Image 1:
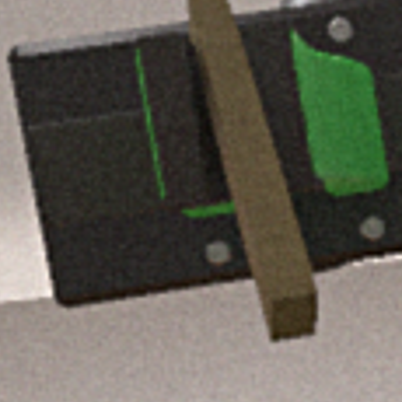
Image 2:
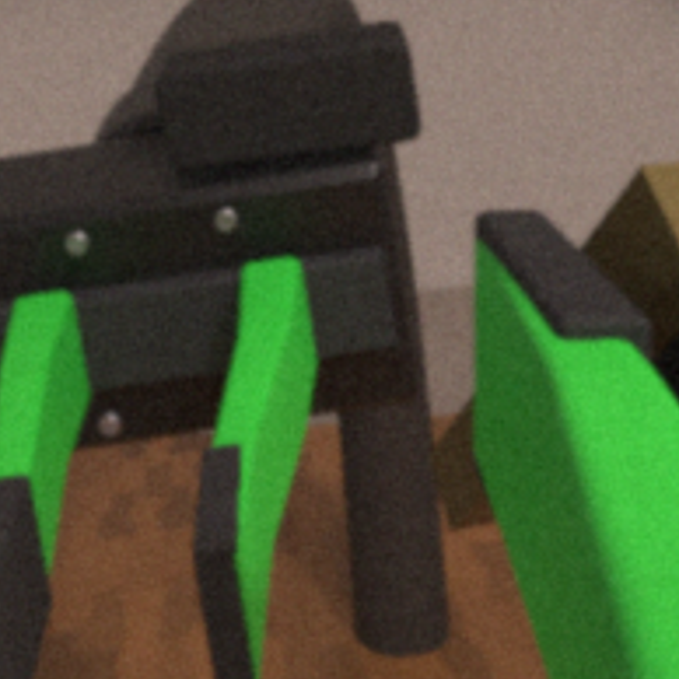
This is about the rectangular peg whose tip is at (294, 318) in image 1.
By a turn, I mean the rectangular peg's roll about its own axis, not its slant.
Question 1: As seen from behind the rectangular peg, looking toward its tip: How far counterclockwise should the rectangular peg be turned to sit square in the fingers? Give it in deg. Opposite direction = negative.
-9.9
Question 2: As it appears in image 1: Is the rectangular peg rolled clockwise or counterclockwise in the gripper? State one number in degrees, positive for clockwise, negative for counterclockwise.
9.9
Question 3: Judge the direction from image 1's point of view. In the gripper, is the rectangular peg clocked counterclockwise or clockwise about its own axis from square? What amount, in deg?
9.9 deg clockwise
